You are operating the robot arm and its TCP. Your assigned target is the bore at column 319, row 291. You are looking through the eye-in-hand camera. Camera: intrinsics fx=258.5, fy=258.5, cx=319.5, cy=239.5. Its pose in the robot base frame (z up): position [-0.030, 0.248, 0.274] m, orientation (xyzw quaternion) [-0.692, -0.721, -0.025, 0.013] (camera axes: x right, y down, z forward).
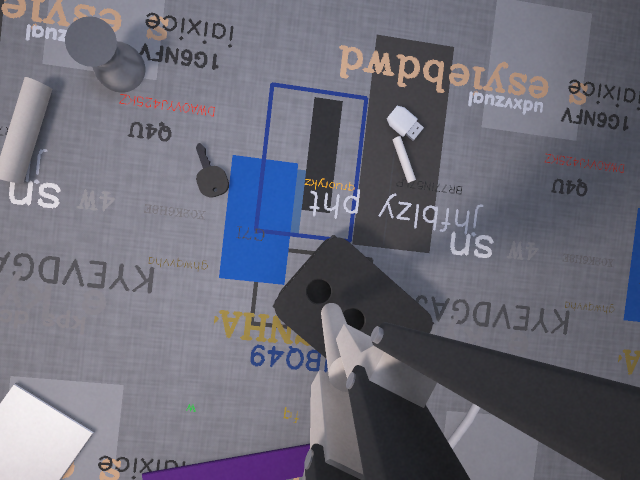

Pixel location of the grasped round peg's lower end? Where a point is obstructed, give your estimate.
(331,313)

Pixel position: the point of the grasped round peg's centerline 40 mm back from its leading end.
(336,334)

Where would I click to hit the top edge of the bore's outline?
(319,279)

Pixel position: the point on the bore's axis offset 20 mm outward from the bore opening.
(320,297)

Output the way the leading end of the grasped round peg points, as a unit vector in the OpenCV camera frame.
[-0.03, -0.03, 1.00]

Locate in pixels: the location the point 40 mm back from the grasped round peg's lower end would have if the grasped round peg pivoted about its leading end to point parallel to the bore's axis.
(338,333)

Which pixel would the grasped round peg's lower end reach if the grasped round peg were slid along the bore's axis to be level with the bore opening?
(329,306)

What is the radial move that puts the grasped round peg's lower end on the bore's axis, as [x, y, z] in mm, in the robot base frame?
[-11.9, -8.8, 0.0]

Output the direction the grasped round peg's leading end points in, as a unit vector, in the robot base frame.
[-0.01, 0.02, -1.00]

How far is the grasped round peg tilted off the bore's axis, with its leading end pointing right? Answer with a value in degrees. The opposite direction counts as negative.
1.1

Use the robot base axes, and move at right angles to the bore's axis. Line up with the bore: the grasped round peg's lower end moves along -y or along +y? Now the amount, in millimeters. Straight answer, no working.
-y, 8.8 mm

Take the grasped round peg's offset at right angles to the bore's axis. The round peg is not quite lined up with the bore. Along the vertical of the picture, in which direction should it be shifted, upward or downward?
Upward

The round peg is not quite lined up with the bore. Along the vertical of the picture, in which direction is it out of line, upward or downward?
Downward

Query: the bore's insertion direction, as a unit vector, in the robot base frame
[0.00, 0.00, -1.00]
